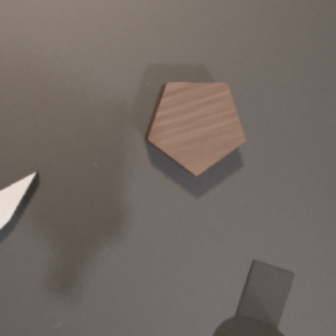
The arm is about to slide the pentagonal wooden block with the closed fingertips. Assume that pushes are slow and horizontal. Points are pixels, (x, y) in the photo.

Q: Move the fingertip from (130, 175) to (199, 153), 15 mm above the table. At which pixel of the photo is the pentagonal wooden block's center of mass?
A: (193, 124)

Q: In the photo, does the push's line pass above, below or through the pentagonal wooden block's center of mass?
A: Below it

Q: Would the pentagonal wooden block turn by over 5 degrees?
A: Yes.
